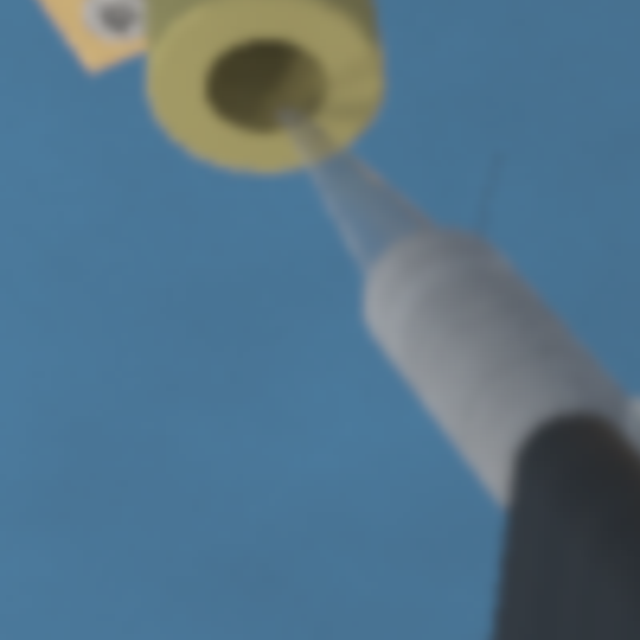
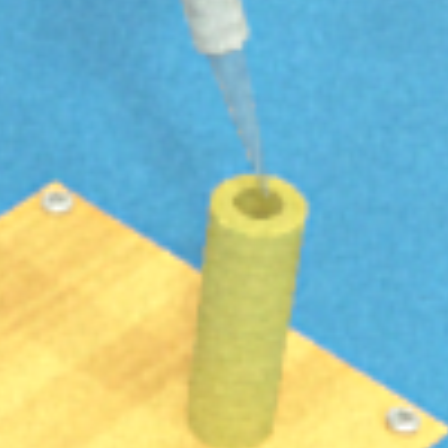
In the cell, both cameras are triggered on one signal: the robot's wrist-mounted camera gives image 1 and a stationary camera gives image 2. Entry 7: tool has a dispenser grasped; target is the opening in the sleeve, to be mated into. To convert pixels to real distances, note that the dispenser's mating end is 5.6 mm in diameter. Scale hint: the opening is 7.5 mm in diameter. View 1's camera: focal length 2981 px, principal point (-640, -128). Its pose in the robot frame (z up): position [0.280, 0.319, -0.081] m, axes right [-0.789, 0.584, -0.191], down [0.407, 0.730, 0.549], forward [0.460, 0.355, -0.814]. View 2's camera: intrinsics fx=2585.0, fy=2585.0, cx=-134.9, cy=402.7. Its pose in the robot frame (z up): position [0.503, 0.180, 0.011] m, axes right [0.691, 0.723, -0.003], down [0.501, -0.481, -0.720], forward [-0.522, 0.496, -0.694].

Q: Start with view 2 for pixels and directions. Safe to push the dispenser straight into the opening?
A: No. Swing the dispenser's back end 19.9° right and 4.9° closer to the camera, pivoting on its tip. Shift the dispenser 1.0 mm left and 2.0 mm closer to the camera. Then push it straight in.
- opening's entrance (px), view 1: (265, 86)
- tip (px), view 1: (287, 112)
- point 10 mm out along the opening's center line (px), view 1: (275, 187)
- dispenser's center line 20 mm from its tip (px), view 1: (393, 241)
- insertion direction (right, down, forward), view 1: [0.19, -0.55, 0.81]
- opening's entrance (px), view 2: (258, 202)
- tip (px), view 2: (266, 193)
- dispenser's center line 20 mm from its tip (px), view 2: (234, 81)
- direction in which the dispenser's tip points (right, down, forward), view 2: [0.32, 0.77, 0.55]
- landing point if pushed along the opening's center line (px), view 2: (266, 195)
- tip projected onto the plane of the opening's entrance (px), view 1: (287, 108)
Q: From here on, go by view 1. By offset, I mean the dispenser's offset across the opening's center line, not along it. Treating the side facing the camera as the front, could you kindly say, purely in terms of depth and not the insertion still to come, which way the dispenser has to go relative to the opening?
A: Toward the front
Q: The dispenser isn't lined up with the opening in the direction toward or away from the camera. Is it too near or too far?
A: Too far
